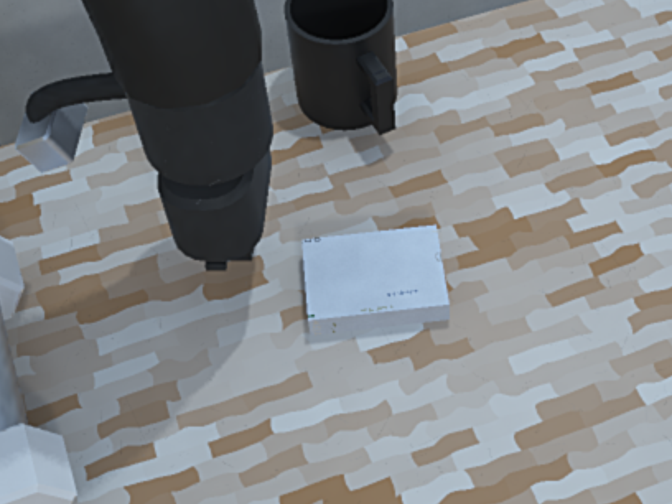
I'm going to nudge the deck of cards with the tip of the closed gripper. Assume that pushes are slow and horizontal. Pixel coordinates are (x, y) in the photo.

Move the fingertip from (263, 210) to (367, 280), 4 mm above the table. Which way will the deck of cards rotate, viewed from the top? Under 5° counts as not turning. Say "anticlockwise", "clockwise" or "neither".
anticlockwise
